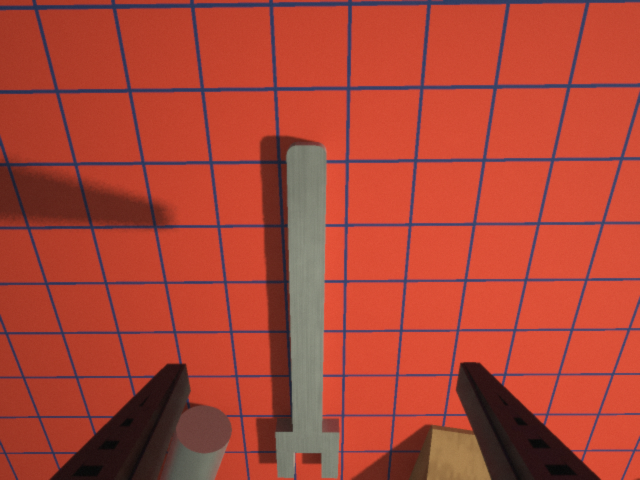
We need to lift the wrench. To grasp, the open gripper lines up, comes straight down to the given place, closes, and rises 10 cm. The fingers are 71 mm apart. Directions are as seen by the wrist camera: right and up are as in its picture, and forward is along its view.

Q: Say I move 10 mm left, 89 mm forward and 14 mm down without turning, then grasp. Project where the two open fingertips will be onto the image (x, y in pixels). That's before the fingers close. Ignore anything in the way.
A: [229, 342] and [374, 341]

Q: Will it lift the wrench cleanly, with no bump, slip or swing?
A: Yes

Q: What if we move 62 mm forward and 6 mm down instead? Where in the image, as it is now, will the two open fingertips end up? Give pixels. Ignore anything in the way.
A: [237, 340] and [406, 339]

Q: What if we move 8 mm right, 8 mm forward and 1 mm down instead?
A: [226, 370] and [474, 369]

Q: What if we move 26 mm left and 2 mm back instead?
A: [86, 380] and [361, 379]

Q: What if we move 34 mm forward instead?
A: [221, 343] and [423, 342]
